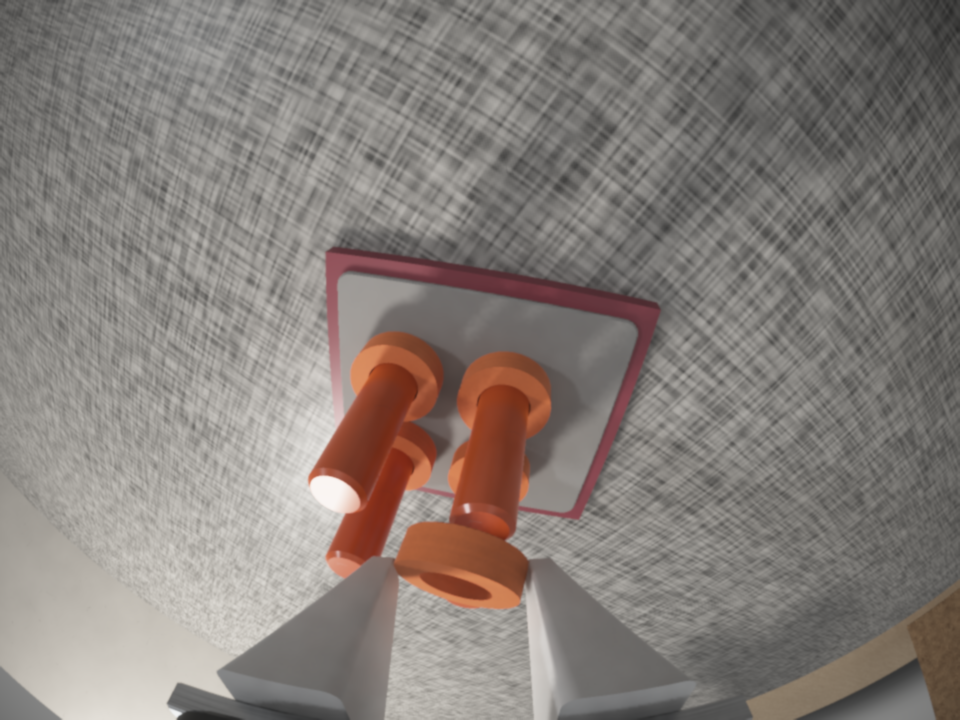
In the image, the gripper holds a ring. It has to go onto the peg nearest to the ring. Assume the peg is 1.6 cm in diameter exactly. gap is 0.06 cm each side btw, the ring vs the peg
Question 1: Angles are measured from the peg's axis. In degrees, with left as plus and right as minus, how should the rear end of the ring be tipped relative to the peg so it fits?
-5°
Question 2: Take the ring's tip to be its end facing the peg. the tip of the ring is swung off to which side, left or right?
right
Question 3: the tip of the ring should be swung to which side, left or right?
left
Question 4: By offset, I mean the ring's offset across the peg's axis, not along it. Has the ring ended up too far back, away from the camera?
Yes
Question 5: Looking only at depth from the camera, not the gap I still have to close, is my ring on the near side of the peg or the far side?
It's on the far side.
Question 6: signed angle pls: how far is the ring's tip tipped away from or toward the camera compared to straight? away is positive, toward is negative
-14°
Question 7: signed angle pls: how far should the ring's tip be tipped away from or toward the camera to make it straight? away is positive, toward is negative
+14°
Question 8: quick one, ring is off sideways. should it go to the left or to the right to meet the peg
to the right
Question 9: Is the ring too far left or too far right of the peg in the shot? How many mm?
Left, 2.4 mm
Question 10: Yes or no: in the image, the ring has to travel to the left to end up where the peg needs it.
No
